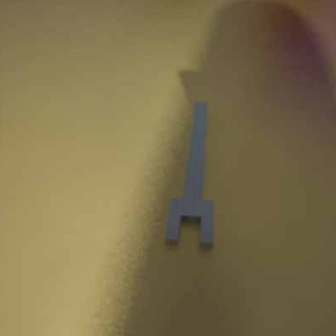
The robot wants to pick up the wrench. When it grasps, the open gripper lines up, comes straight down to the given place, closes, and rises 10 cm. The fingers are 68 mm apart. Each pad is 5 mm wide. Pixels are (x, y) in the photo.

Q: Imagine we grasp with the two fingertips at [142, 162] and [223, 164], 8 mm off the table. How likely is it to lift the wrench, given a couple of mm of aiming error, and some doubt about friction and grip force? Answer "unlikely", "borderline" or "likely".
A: borderline
